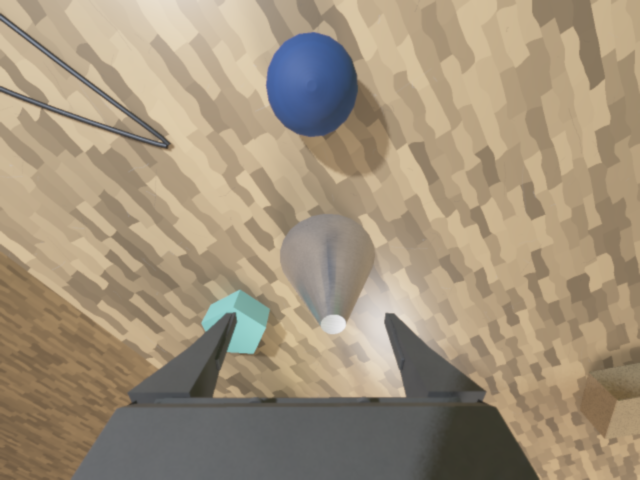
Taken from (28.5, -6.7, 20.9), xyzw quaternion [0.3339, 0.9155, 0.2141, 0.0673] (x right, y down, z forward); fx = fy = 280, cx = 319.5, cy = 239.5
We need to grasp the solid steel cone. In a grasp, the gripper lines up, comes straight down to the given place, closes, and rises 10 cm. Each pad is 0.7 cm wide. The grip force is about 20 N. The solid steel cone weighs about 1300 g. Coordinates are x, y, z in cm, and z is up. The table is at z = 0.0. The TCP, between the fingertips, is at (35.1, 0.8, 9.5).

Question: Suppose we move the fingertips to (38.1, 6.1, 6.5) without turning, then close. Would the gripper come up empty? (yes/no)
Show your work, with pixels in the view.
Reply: Open fingertips: (274, 353) and (382, 353)
Their height above the table: 6.5 cm
Way in: clear.
Between the pads: nothing. They close 2.4 cm to the side of it.
Answer: yes
